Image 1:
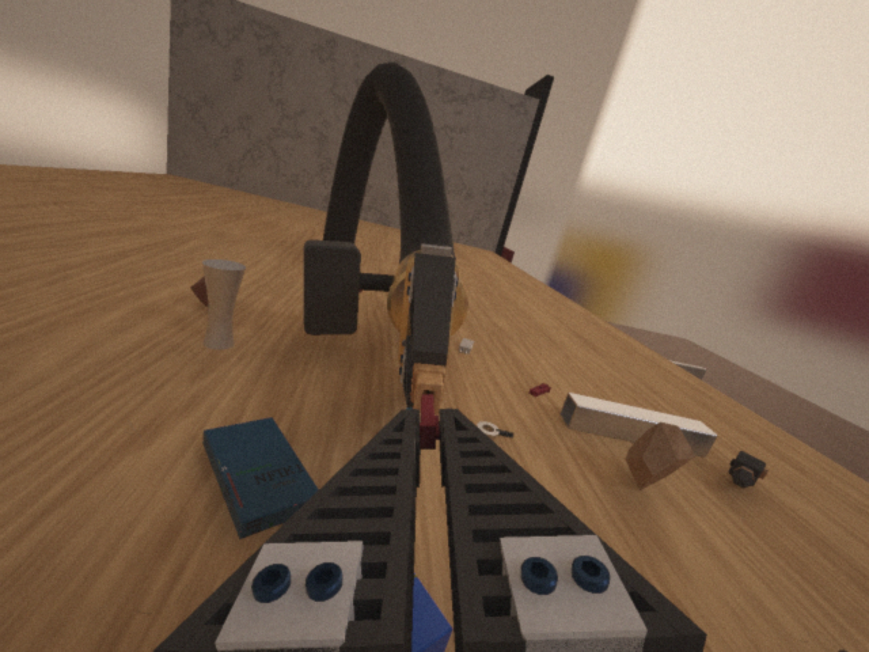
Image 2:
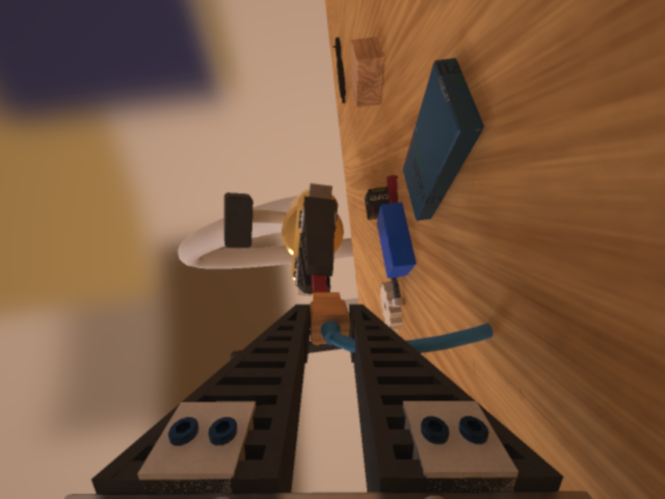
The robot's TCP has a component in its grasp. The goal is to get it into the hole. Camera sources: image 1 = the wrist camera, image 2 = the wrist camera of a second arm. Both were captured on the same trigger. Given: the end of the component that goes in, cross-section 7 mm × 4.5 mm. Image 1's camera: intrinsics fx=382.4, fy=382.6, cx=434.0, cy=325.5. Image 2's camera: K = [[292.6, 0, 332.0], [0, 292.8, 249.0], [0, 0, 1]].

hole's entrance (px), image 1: [428, 398]
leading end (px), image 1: [427, 402]
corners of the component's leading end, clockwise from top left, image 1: [421, 394], [433, 394], [433, 411], [421, 411]
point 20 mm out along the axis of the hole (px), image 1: [428, 425]
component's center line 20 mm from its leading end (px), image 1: [427, 431]
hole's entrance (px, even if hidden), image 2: [326, 301]
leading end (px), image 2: [320, 293]
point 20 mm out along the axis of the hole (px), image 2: [323, 284]
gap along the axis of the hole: 0.78 cm
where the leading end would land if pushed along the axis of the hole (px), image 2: [321, 301]
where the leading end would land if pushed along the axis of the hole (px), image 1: [427, 393]
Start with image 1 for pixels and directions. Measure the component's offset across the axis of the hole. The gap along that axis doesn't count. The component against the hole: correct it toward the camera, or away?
away
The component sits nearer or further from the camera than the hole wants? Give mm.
Nearer, 2.3 mm.
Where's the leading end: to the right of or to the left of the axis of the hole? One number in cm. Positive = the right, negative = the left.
-0.03
